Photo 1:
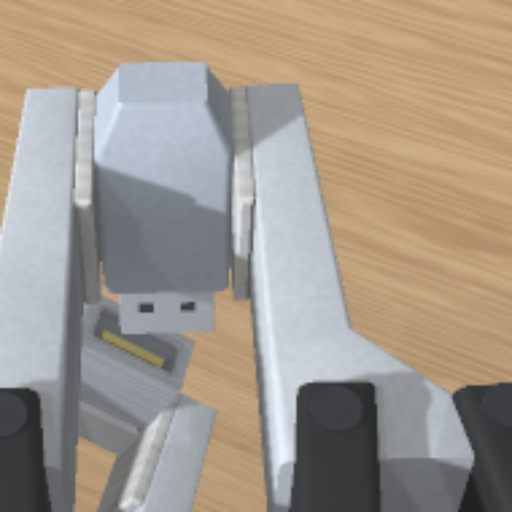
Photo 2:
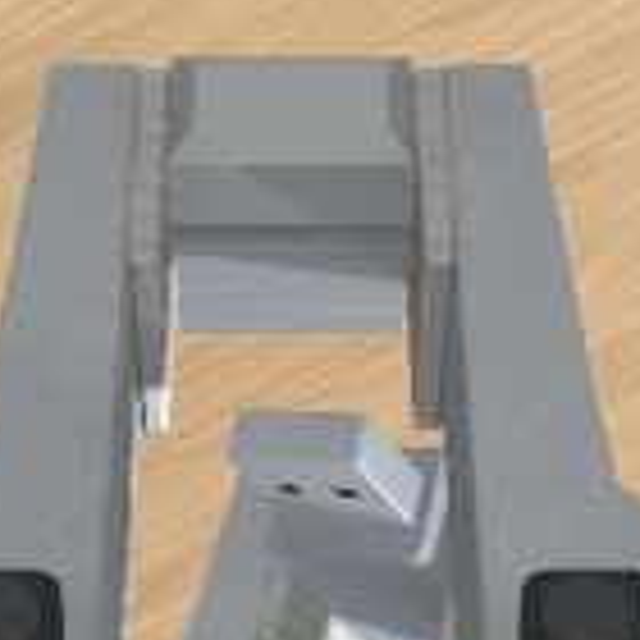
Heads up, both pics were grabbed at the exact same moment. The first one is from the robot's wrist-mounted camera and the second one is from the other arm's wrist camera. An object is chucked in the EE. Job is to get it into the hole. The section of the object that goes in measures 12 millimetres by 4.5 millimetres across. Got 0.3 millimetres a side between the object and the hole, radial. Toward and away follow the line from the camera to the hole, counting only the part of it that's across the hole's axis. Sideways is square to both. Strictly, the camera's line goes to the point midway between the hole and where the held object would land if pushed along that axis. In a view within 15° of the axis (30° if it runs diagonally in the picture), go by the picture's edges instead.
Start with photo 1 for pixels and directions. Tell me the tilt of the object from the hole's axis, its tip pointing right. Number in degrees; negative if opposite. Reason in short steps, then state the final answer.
Tip at (167, 320)
30 mm back along its center line: (164, 160)
If it were straight, that would be at (275, 191)
The difference has a component of 104.6 px left
At about 8.82 px/mm, that's 104.6 / 8.82 = 11.9 mm
Its back end leans asin(11.9 / 30) = 23° that way, so its tip points right
Answer: 23

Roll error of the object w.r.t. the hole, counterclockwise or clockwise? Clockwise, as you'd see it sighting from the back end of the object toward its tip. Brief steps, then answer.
Across its tip, its midline runs from (121, 320) to (213, 319)
Matched to the hole, that would run from (122, 311) to (212, 329)
So it's rolled about 15° counterclockwise
Answer: counterclockwise

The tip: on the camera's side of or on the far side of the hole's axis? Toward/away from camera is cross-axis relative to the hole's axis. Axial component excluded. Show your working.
Photo 1: tip at (167, 320), hole at (136, 340)
Photo 2: tip at (295, 434), hole at (291, 282)
Let g be the gap along the axis, d the offset away from photo 1's camera, and s the offset to the right in photo 1
s ≈ 1.4 mm
In photo 1 it looks 4.6 mm out along the axis: 0.61 g + 0.79 d = 4.6
In photo 2 it looks 12.2 mm out along the axis: 0.53 g - 0.81 d + 0.26 s = 12.2
Solving: g = 14.3 mm, d = -5.2 mm
Answer: camera's side
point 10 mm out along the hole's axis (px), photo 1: (165, 305)
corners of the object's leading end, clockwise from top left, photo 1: (121, 307), (212, 305), (213, 333), (121, 335)
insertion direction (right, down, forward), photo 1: [-0.41, 0.59, 0.69]
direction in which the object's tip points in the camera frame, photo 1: [0.01, 0.71, 0.70]
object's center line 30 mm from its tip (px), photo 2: (435, 584)
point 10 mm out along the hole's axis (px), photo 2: (291, 349)
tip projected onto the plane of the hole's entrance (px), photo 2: (295, 344)
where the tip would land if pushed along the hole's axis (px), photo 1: (124, 370)
